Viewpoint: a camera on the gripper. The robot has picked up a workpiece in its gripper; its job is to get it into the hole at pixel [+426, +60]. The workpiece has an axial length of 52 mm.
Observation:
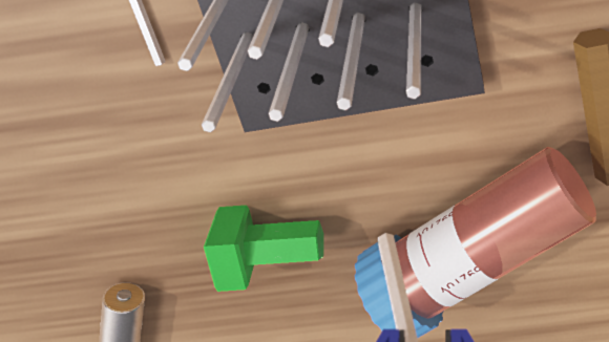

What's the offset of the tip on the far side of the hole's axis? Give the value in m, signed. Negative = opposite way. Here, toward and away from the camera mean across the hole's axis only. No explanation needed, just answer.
-0.0063
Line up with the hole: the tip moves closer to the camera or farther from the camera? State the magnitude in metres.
Farther, 0.0063 m
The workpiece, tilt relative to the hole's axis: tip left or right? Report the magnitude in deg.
Left, 12°
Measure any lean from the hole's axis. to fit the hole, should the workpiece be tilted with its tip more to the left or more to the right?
right
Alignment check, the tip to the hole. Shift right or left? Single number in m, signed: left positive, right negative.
-0.0087
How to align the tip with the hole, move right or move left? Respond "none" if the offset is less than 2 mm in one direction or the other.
Right
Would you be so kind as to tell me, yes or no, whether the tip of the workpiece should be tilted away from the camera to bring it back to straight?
Yes
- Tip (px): x=385, y=238
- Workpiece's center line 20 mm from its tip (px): x=404, y=322
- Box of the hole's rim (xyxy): [420, 54, 433, 66]
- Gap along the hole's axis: 0.0861 m
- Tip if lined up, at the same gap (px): x=427, y=263
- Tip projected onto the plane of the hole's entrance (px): x=398, y=41
